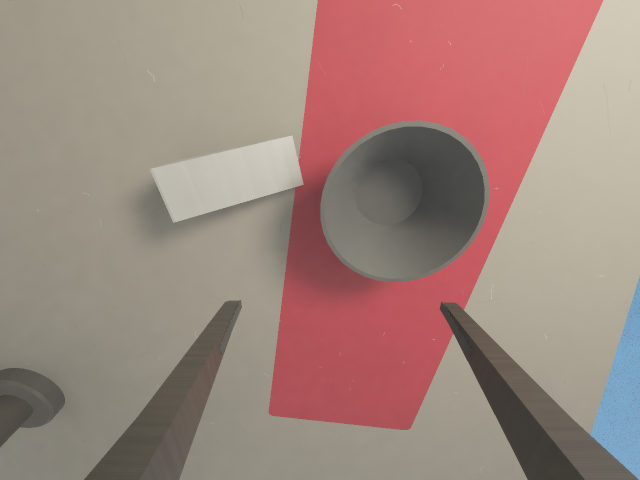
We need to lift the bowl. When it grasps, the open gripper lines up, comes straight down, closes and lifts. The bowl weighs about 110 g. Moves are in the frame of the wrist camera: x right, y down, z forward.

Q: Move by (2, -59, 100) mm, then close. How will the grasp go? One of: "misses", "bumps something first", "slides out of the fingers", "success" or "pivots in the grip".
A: pivots in the grip

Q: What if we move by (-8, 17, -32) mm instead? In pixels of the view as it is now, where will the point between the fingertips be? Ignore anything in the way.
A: (326, 368)

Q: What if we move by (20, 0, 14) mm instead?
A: (375, 298)
